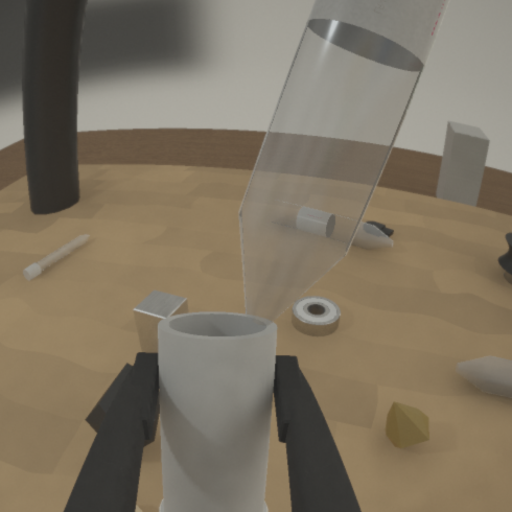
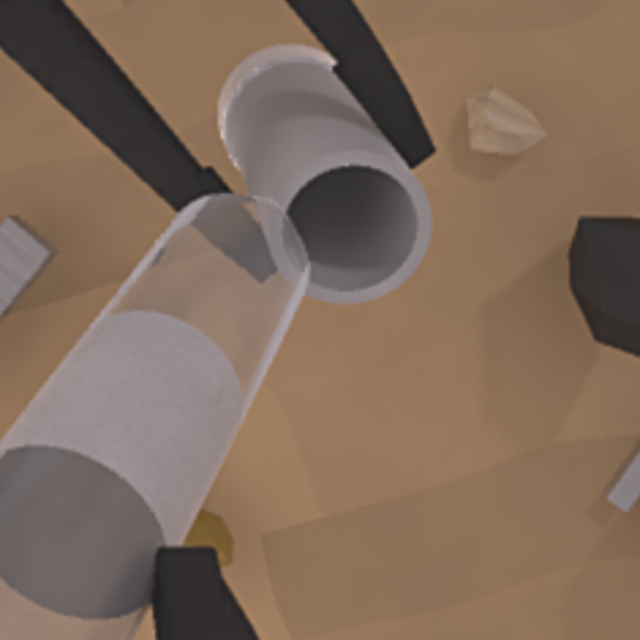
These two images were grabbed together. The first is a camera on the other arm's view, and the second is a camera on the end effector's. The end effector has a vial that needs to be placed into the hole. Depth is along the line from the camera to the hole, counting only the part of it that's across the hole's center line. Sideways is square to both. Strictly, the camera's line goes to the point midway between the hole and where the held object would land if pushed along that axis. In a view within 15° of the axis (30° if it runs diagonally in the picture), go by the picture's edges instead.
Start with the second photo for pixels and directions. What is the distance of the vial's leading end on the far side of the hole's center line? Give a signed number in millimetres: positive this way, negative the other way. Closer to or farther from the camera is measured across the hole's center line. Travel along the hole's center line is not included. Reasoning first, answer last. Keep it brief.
The second photo: tip at [266, 213], hole at [350, 229]
The first photo: tip at [258, 318], hole at [217, 323]
Let g be the gap along the axis, d the offset away from the second photo's camera, and s the offset to the right in the second photo
s ≈ -13.0 mm
In the second photo it looks -9.2 mm out along the axis: 0.45 g + 0.89 d + 0.06 s = -9.2
In the first photo it looks 1.5 mm out along the axis: 0.97 g + 0.22 d + 0.06 s = 1.5
Solving: g = 5.1 mm, d = -12.0 mm
So: -12.0
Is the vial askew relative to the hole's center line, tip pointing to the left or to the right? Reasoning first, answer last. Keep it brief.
Tip at [266, 213]
50 mm back along its center line: [186, 342]
If it were straight, that would be at [317, 352]
The difference has a component of 116.0 px to the left
At about 6.93 px/mm, that's 116.0 / 6.93 = 16.7 mm
Its tail end leans asin(16.7 / 50) = 20° that way, so its tip points to the right
So: right
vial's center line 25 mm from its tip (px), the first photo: [298, 218]
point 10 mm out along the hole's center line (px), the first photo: [218, 286]
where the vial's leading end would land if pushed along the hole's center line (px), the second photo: [262, 202]
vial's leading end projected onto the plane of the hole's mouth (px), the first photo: [257, 339]
